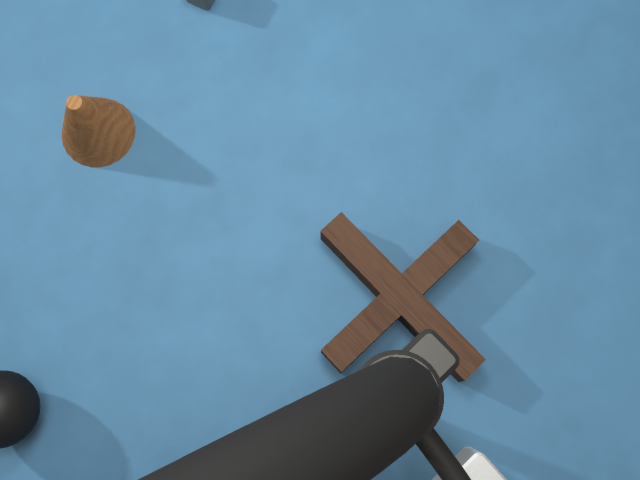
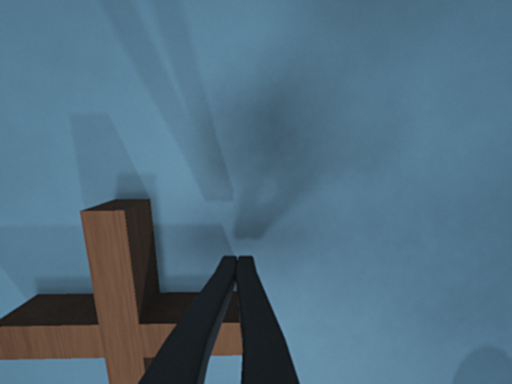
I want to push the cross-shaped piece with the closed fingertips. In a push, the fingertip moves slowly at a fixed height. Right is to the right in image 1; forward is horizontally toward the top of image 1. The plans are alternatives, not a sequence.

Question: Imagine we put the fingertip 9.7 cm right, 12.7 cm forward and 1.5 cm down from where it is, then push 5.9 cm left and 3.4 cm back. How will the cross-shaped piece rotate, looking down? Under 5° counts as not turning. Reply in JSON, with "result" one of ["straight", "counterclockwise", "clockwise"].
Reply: {"result": "counterclockwise"}

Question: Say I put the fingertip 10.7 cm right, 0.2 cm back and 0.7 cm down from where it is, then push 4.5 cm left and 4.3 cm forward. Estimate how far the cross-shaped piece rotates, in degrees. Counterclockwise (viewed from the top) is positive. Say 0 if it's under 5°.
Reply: 0

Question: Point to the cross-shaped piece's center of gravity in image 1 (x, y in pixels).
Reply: [399, 296]

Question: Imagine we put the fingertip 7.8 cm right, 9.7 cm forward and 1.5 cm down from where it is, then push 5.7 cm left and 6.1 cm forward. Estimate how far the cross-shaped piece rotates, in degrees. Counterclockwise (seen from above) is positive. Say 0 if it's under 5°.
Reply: 42

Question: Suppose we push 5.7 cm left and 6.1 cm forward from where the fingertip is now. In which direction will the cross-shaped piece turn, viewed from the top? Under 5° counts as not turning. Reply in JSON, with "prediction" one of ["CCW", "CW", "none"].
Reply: {"prediction": "CW"}

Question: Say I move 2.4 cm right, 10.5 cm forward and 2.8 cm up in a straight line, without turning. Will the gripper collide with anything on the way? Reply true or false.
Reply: false

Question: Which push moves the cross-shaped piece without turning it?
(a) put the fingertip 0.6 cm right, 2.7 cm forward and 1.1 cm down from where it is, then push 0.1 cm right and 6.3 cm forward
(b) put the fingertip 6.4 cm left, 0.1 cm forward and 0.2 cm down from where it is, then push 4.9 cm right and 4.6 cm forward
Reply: (b)

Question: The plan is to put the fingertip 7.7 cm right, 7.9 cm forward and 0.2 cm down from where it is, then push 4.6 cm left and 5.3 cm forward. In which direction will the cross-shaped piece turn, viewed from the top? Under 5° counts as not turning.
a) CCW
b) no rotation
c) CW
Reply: a

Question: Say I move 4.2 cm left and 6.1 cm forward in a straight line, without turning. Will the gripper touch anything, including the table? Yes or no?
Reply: Yes

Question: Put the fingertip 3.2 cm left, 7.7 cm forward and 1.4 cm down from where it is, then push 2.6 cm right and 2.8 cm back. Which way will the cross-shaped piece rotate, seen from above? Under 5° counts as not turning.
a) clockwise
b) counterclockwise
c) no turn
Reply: b
